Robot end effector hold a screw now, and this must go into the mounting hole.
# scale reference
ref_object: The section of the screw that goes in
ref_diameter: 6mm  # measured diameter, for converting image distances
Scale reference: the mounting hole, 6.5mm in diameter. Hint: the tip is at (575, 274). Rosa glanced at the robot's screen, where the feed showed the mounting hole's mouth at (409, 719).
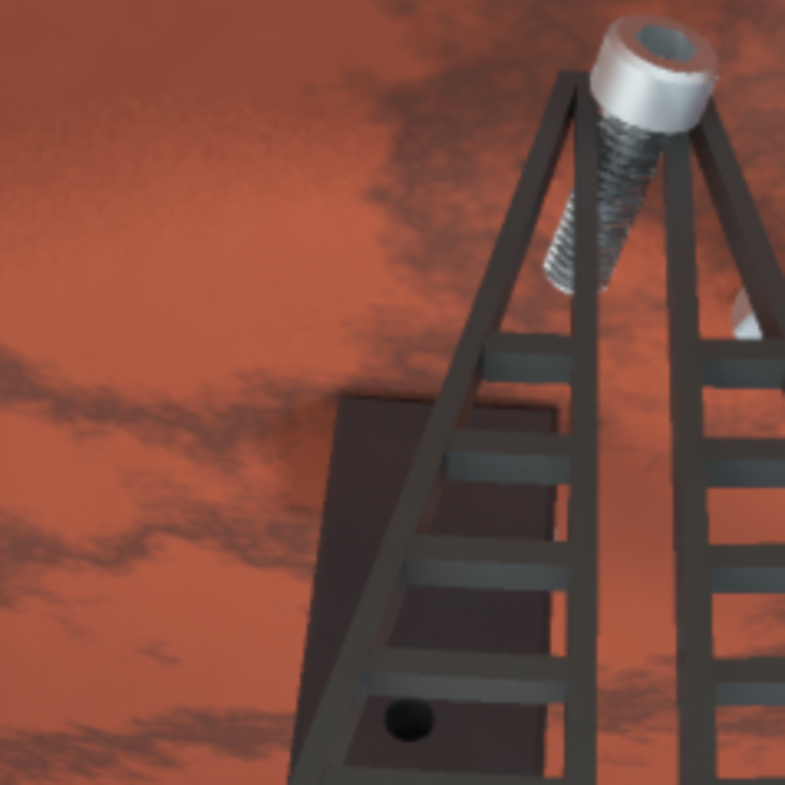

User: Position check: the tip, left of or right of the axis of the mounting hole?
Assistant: right
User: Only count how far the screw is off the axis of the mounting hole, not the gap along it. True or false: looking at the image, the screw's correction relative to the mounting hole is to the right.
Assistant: False
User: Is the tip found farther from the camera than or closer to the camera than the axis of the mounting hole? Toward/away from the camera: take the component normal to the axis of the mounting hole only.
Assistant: farther
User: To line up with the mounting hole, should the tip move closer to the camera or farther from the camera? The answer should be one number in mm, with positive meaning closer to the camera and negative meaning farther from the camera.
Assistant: 11
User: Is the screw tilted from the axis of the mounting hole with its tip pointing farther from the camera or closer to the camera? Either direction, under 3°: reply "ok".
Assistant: closer
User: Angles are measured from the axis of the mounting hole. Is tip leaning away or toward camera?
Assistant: toward
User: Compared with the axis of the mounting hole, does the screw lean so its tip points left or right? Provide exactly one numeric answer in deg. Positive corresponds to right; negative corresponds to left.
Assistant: -15
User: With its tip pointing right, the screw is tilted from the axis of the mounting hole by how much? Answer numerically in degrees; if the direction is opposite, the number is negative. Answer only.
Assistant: -15
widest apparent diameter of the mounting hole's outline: 51 px
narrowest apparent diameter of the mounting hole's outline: 46 px
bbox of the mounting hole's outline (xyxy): [383, 696, 434, 742]
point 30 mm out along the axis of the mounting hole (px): (399, 640)
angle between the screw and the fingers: 105°
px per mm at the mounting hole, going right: 7.8
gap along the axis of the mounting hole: 89 mm
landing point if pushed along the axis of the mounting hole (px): (540, 640)
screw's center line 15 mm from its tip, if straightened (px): (584, 166)
